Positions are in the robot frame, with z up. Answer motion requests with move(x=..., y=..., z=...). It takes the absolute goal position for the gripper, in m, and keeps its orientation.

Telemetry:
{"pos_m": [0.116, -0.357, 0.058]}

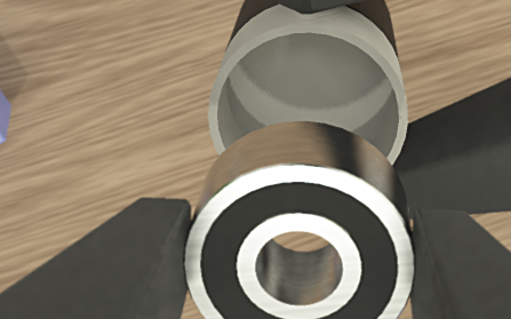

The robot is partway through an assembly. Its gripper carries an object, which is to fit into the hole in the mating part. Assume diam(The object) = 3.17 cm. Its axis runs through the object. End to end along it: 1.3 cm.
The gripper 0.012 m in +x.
move(x=0.128, y=-0.357, z=0.058)
